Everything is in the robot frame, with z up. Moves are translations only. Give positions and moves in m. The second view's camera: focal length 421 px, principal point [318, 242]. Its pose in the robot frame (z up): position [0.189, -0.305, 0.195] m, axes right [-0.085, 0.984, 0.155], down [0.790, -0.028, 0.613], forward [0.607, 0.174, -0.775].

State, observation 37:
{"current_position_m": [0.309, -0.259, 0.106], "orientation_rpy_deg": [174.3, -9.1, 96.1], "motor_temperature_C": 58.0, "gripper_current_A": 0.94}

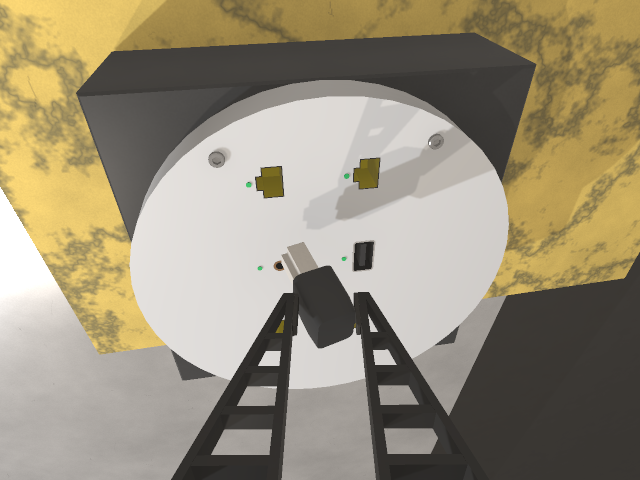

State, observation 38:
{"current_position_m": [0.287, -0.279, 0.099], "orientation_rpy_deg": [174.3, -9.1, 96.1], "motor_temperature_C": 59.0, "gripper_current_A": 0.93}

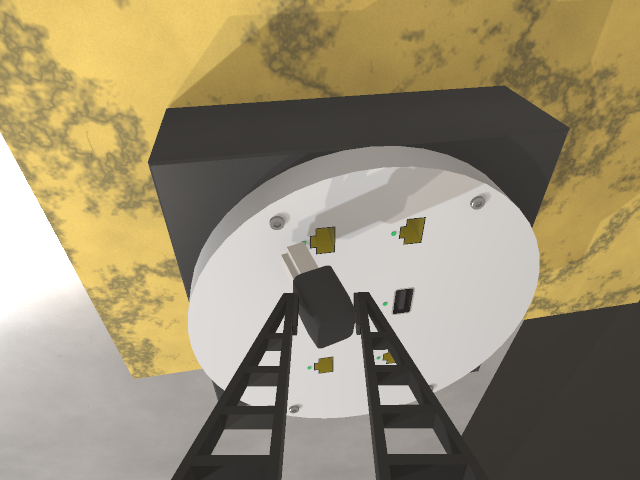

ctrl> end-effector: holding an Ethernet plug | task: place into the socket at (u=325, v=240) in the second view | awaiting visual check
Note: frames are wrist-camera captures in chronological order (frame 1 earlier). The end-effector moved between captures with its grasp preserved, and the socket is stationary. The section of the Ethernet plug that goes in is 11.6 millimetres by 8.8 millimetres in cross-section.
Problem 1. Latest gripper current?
0.93 A
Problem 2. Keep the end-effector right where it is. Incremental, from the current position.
[0.000, 0.000, 0.000]
